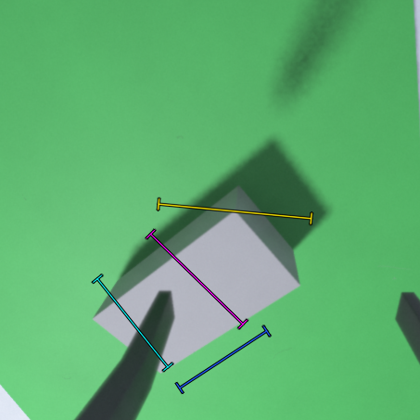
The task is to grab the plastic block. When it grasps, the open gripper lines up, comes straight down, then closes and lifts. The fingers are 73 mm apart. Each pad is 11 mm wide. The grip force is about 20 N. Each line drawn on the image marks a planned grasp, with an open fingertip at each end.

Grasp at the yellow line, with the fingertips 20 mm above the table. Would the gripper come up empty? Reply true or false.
true
